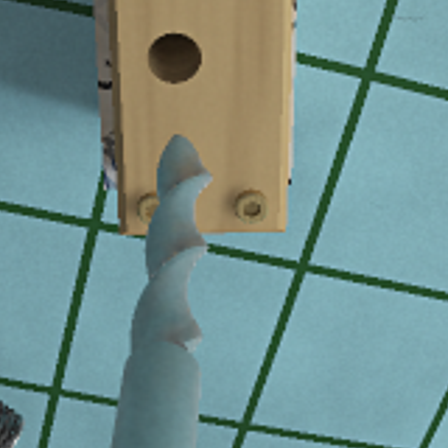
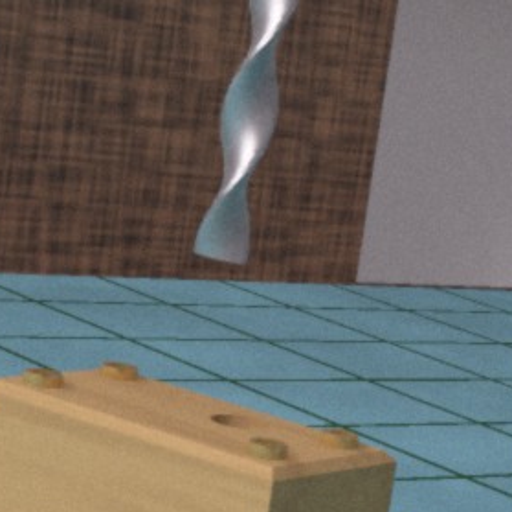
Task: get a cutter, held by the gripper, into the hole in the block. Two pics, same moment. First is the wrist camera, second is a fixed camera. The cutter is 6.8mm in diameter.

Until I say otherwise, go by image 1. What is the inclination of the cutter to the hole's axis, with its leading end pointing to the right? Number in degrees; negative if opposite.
+4

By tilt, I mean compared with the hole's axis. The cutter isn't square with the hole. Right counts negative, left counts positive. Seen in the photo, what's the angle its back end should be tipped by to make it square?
-4°

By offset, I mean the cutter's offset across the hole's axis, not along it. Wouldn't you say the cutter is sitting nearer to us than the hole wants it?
No

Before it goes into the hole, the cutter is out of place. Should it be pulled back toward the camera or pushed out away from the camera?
Pulled back

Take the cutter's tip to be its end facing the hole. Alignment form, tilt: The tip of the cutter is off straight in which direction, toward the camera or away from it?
The tip is off straight by 2° away from the camera.
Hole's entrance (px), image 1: (174, 58)
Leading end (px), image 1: (186, 157)
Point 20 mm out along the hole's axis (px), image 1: (177, 116)
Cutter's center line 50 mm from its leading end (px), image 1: (159, 401)
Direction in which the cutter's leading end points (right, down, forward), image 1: [0.09, -0.49, 0.87]
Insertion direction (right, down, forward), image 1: [0.02, -0.51, 0.86]
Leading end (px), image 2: (219, 258)
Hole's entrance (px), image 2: (239, 421)
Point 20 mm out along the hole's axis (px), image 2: (262, 264)
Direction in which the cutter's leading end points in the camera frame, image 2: [-0.23, 0.95, 0.19]
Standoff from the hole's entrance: 19.5 mm
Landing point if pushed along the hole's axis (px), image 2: (198, 411)
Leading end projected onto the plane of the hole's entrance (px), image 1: (182, 96)

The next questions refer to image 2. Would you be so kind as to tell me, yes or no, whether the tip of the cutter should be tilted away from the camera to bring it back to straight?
Yes

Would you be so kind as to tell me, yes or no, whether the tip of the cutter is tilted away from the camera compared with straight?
No
